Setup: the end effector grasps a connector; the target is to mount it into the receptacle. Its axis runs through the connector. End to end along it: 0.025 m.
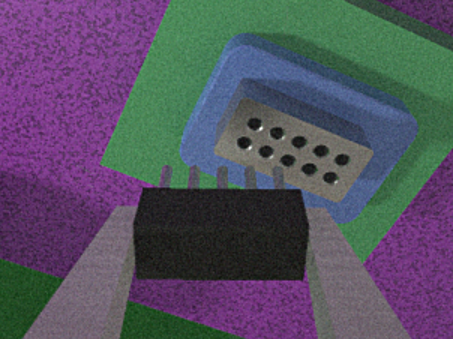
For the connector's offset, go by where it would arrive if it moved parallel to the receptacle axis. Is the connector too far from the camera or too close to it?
Too close to the camera, by 2.5 mm.
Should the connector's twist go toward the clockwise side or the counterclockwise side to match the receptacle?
clockwise
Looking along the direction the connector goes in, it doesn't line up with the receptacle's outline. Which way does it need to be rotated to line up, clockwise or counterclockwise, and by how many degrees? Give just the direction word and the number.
clockwise 24
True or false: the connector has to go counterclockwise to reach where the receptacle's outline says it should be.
False.
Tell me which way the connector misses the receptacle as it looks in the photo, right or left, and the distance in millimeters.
Left, 22.5 millimeters
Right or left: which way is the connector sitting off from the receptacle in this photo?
left
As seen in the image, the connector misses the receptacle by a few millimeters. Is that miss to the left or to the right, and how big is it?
To the left, 22.5 mm
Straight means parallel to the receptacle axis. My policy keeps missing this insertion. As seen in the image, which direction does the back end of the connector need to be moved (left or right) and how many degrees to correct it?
Left, 2 degrees
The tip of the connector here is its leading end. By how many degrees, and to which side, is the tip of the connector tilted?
2° to the left
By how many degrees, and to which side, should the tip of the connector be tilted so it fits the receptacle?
2° to the right
